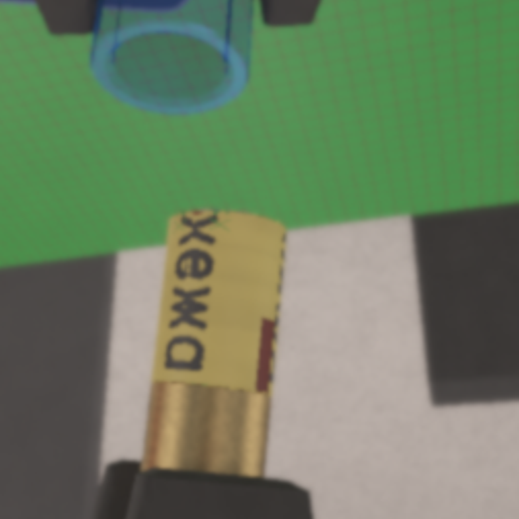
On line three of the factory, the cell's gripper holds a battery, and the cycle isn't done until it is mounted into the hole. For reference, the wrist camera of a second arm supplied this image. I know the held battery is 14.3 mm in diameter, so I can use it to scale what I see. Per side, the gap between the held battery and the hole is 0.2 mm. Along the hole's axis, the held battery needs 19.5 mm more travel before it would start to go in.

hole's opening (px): x=169, y=72
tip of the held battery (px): x=228, y=224
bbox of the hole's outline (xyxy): [111, 37, 226, 104]
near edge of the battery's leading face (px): x=231, y=209
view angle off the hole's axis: 56°
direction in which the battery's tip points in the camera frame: [0.11, -0.98, 0.19]
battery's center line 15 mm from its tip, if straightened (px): x=220, y=342
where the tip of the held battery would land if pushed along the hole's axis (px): x=237, y=87
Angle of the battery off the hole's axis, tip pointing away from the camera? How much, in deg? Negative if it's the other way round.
-11
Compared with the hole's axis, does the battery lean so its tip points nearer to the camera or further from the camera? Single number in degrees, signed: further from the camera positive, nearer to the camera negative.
-11
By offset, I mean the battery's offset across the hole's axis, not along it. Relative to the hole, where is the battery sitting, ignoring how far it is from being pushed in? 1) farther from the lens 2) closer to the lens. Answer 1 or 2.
1
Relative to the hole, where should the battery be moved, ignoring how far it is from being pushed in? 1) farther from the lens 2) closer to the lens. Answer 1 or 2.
2
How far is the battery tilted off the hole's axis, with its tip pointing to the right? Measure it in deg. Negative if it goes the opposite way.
2
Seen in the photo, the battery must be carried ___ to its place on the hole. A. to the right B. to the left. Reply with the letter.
B
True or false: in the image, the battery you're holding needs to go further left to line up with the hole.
True
